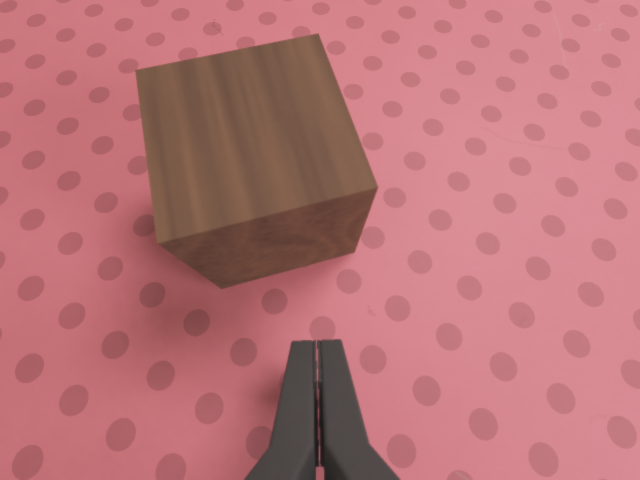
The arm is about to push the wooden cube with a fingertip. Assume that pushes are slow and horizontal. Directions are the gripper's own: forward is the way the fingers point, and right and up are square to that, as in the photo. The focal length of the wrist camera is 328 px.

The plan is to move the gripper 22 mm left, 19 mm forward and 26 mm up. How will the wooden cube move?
It slides, and turns clockwise by about 20° (seen from above).

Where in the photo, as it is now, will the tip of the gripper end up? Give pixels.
(236, 259)

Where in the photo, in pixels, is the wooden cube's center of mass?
(263, 177)

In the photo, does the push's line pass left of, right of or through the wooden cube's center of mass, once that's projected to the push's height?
Left of it
